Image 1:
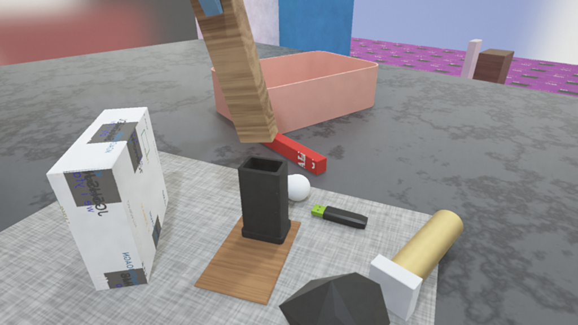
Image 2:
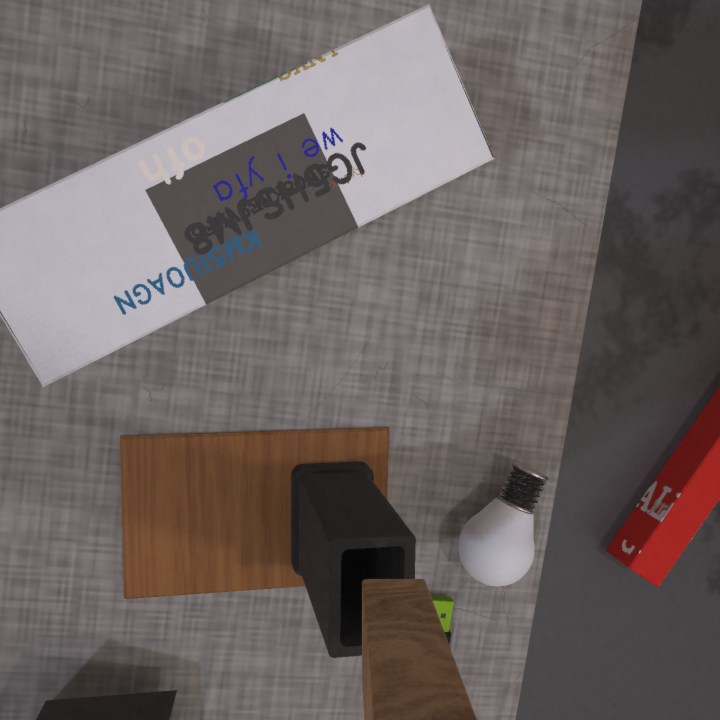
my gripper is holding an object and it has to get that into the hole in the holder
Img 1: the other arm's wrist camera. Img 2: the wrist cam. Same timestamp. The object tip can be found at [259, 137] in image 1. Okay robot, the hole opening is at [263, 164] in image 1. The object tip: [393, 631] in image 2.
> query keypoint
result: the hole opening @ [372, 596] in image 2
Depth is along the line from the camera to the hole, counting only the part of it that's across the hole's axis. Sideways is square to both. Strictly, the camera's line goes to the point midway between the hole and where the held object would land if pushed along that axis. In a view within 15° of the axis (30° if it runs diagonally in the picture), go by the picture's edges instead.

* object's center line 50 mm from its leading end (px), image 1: [240, 74]
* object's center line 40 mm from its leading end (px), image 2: [406, 698]
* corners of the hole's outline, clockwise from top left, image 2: [341, 549], [404, 545], [402, 642], [340, 647]
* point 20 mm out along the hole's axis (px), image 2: [390, 630]
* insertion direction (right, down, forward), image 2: [-0.21, -0.15, 0.97]
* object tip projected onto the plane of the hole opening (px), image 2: [372, 591]
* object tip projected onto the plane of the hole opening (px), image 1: [261, 164]

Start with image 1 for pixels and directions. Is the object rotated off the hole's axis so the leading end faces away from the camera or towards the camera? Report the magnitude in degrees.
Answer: away, 7 degrees

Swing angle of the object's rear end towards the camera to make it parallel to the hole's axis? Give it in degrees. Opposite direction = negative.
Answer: -7

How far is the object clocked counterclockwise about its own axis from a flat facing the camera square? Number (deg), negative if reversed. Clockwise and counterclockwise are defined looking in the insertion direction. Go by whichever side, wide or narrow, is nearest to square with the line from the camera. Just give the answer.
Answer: -29

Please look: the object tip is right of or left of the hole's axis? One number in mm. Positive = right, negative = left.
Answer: -1.4

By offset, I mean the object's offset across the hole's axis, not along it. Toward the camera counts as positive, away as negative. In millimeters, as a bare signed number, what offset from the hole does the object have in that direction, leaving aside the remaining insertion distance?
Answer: -0.7

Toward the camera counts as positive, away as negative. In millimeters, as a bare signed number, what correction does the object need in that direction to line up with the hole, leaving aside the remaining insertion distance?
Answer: 0.7

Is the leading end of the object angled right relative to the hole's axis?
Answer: yes

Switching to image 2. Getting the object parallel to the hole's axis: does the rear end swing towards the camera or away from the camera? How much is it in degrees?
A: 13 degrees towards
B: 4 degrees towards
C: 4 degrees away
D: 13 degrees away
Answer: D
